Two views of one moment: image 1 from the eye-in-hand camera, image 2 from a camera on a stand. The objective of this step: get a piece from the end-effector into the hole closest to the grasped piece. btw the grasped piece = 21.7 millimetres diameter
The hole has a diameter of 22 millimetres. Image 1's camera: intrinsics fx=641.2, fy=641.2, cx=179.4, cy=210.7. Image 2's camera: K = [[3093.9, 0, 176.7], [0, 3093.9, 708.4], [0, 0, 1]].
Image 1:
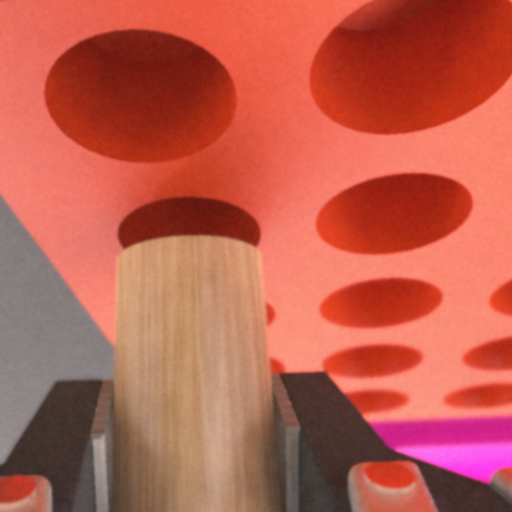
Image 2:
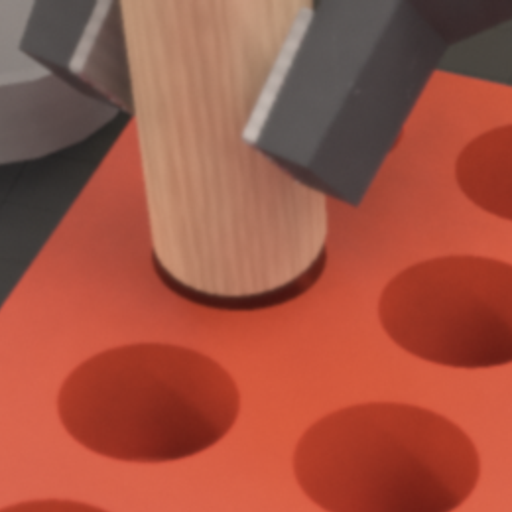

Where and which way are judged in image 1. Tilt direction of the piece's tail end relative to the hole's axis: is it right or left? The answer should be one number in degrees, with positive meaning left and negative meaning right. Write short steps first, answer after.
Tip at [189, 261]
30 mm back along its center line: [195, 478]
If it were straight, that would be at [189, 473]
The difference has a component of 6.6 px right
At about 7.83 px/mm, that's 6.6 / 7.83 = 0.8 mm
Its tail end leans asin(0.8 / 30) = 2° that way, so its tip points left
Answer: -2

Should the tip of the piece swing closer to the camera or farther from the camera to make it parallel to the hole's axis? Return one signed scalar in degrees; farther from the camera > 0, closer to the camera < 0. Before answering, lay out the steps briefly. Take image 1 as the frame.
If it were straight, the piece would be seen about 61° from end-on
It's seen about 72° from end-on
Its tail end leans 72 - 61 = 11° farther from the camera, so its tip points closer to the camera
Answer: 11

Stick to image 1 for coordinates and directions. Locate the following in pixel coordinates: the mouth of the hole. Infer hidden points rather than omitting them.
[189, 237]

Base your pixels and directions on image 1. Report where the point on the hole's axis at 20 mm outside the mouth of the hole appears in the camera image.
[189, 363]

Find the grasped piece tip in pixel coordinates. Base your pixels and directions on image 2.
[239, 229]

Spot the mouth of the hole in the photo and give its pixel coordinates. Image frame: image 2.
[239, 255]

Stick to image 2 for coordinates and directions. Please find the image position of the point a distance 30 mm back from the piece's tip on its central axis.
[221, 54]

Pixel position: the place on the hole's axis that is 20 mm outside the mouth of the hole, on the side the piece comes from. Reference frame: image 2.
[240, 124]

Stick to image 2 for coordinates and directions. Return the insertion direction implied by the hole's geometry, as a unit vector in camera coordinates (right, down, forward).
[0.01, 0.69, 0.73]

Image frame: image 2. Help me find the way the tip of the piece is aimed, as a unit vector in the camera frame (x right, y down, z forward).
[0.08, 0.55, 0.83]

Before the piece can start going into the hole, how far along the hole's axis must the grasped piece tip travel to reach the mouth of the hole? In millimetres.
4.2 mm

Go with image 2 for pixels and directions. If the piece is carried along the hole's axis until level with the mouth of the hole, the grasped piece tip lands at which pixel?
[239, 255]

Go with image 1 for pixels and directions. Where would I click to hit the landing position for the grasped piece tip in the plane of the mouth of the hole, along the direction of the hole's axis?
[189, 237]
